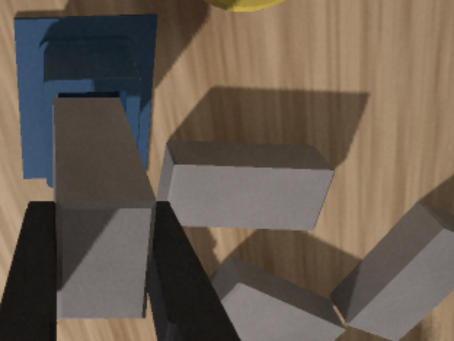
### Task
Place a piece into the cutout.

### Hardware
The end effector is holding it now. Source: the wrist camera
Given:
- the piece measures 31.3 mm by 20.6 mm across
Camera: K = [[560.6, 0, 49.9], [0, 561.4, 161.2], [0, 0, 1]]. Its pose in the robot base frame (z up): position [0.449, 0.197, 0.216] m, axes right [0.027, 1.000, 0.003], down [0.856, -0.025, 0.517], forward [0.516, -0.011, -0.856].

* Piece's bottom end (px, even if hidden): x=84, y=142
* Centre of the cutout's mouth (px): x=91, y=136
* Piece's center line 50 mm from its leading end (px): x=97, y=224
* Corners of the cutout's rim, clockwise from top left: x=57, y=92, x=127, y=91, x=123, y=175, x=59, y=177
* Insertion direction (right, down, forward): [0.00, -0.52, 0.86]
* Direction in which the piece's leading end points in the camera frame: [-0.01, -0.43, 0.90]
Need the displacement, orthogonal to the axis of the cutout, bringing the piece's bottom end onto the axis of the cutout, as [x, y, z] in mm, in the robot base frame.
[6.7, 3.5, 0.0]
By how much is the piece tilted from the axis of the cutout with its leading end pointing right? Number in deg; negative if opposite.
-1
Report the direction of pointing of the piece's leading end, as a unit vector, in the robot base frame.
[0.10, -0.01, -1.00]
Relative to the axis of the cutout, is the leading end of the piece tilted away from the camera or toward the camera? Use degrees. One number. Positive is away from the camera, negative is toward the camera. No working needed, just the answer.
+5
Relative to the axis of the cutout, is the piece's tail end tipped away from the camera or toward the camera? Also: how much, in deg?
Toward, 5°
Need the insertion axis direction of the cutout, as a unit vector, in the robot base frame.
[0.00, 0.00, -1.00]
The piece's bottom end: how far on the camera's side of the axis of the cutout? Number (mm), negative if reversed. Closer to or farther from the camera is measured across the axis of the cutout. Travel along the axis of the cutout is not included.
+7
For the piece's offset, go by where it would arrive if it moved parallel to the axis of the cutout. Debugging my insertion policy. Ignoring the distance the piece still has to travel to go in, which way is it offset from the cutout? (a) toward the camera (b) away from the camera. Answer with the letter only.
a
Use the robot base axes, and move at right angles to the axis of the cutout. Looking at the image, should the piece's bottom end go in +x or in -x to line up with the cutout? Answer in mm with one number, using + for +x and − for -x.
+7
